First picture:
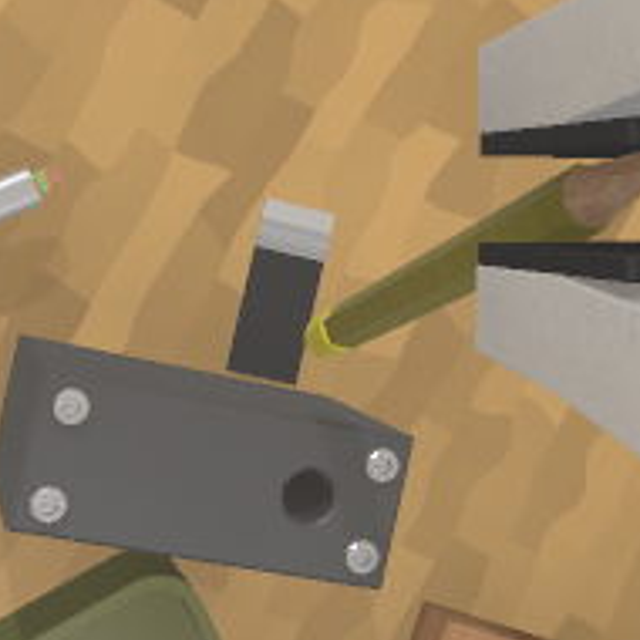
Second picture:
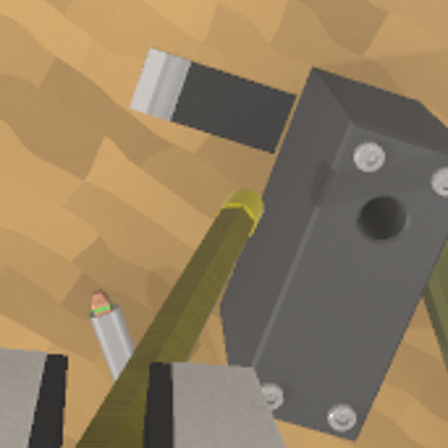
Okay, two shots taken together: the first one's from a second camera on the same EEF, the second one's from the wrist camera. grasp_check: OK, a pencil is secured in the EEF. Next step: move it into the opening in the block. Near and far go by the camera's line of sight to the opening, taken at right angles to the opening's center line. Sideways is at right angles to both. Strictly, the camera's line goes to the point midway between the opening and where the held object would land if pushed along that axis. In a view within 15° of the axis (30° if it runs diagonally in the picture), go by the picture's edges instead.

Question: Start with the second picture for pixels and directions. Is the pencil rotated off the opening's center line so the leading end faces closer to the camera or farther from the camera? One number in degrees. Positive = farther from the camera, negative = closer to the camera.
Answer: 7.7
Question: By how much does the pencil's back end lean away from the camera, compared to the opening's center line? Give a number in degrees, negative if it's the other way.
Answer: -7.7
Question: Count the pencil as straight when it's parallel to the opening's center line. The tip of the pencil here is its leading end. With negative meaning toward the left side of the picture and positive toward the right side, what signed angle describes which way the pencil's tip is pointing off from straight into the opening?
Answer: +13.9°
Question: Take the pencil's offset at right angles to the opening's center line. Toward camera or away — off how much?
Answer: 14.9 mm toward the camera.
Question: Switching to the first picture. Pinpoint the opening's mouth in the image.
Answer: (309, 497)
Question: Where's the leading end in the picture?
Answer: (324, 337)
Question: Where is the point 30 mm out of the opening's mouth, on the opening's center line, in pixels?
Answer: (376, 547)
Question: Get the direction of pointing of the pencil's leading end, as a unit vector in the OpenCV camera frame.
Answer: [-0.24, 0.24, 0.94]
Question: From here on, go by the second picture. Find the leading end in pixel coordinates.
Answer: (245, 204)
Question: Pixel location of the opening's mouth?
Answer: (383, 219)
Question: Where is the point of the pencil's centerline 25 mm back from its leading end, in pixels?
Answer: (217, 255)
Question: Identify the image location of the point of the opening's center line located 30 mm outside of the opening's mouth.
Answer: (427, 289)
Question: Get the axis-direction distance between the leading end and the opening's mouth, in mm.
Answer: 2.3
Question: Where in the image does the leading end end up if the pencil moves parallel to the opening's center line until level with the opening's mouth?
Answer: (244, 200)
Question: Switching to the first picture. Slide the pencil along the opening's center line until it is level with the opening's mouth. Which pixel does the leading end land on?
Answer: (319, 336)
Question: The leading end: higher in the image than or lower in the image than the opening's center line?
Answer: Higher
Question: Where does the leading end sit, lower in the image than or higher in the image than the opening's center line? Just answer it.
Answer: Higher
